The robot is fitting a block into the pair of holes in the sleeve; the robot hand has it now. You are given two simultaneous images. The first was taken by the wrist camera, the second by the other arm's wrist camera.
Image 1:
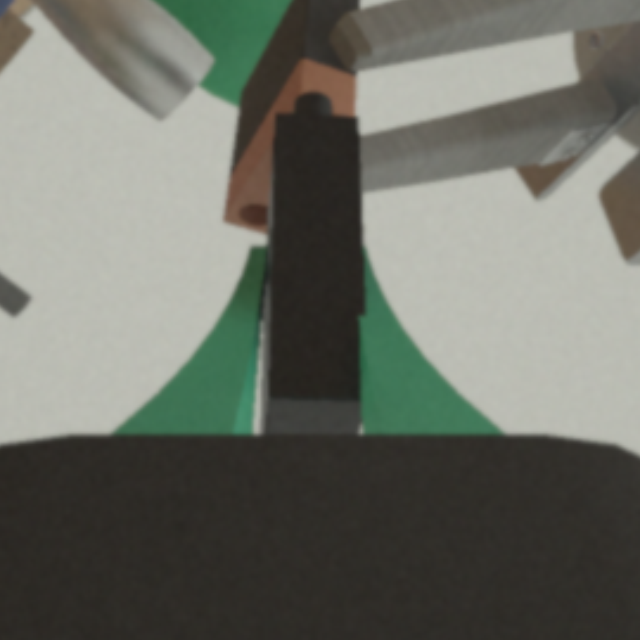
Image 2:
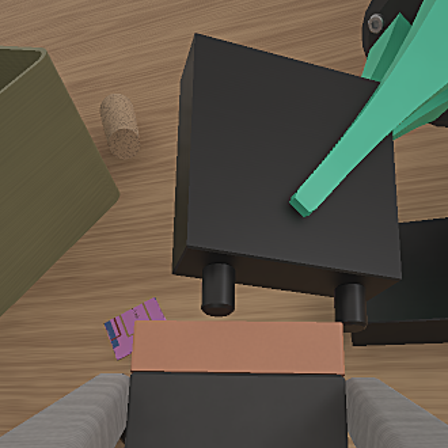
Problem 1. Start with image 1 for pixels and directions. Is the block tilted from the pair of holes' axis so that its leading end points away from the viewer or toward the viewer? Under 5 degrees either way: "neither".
neither

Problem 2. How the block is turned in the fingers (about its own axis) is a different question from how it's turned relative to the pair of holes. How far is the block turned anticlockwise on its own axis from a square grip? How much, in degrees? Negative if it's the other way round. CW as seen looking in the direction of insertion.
-4

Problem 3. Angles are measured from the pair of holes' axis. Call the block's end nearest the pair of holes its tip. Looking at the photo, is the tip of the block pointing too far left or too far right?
It's pointing too far left.

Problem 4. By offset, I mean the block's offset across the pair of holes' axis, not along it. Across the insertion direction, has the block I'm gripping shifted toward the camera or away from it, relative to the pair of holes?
It has shifted toward the camera.

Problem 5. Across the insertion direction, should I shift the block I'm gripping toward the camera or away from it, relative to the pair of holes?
I should shift it away from the camera.

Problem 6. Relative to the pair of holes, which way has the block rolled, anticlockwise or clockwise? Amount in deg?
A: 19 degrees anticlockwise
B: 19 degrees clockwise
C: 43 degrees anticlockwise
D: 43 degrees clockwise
A

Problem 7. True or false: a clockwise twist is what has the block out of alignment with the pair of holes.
False
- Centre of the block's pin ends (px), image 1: (306, 155)
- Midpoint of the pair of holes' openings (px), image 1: (284, 174)
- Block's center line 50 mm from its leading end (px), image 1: (306, 414)
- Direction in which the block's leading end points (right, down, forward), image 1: [0.00, -0.82, 0.57]
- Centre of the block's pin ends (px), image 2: (286, 320)
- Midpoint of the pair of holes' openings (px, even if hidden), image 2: (237, 332)
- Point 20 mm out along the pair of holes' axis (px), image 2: (238, 246)
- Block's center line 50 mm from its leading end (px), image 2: (284, 109)
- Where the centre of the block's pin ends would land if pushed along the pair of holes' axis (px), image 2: (286, 331)
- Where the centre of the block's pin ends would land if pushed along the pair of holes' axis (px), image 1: (307, 145)

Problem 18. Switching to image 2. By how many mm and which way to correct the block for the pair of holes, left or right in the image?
10 mm left
